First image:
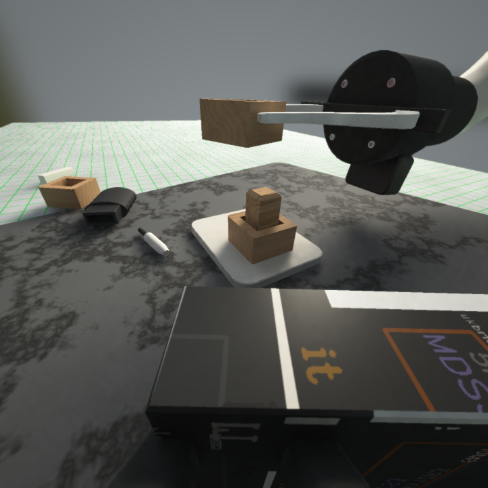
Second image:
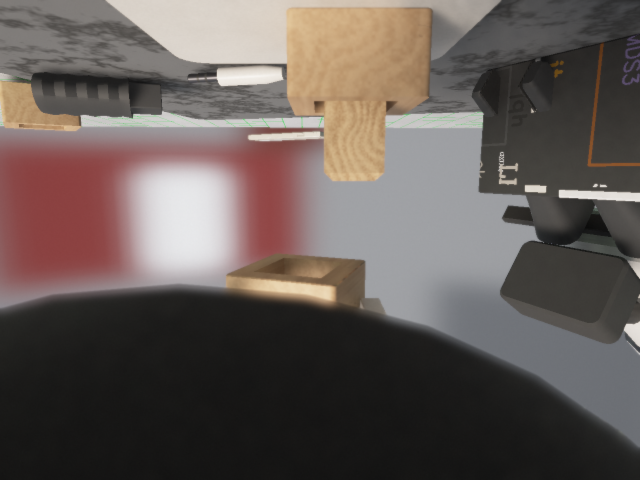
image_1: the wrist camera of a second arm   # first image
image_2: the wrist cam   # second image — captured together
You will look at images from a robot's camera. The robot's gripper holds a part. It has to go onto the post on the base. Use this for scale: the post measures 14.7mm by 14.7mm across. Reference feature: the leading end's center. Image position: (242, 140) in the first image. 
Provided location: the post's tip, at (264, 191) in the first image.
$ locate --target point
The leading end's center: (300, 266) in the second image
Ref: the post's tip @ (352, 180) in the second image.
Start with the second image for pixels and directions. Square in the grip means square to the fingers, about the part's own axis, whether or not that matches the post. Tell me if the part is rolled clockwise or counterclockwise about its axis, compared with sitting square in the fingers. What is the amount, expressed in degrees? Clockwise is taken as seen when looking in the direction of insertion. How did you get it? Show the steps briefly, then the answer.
Across its leading end, its midline runs from (252, 262) to (353, 271)
Square in the fingers, that would run from (246, 266) to (354, 266)
So it's rolled about 20° counterclockwise
So: 20° counterclockwise
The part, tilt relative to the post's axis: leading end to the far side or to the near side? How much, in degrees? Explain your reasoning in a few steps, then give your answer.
Leading end at (300, 266)
10 mm back along its center line: (300, 299)
If it were straight, that would be at (300, 299)
The difference has a component of 0.0 px to the far side
At about 1.07 px/mm, that's 0.0 / 1.07 = 0.0 mm
Its back end leans asin(0.0 / 10) = 0° that way
So: 0°
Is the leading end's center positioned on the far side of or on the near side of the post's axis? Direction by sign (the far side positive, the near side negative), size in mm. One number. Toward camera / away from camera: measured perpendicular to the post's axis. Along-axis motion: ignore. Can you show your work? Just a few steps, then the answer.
The second image: leading end at (300, 266), post at (352, 180)
The first image: leading end at (242, 140), post at (264, 191)
Let g be the gap along the axis, d the offset away from the second image's camera, and s the offset to the right in the second image
s ≈ -14.2 mm
In the second image it looks 25.0 mm out along the axis: 1.0 g - 0.02 d = 25.0
In the first image it looks -13.8 mm across the axis (right is positive): -0.79 d + 0.61 s = -13.8
Solving: g = 25.1 mm, d = 6.5 mm
So: 6.5
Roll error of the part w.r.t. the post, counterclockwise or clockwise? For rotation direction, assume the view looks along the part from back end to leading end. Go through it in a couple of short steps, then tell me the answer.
Across its leading end, its midline runs from (252, 262) to (353, 271)
Matched to the post, that would run from (246, 266) to (354, 266)
So it's rolled about 20° counterclockwise
So: Counterclockwise
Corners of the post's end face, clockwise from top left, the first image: (251, 189), (266, 186), (277, 192), (261, 195)
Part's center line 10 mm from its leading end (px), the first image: (243, 119)
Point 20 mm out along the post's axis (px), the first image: (267, 154)
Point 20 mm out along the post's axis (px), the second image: (351, 254)
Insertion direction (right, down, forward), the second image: [0.00, -0.99, -0.17]
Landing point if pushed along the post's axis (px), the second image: (299, 179)
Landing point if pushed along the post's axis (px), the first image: (241, 185)
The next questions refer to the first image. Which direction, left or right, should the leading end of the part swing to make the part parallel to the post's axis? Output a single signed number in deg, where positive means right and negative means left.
0
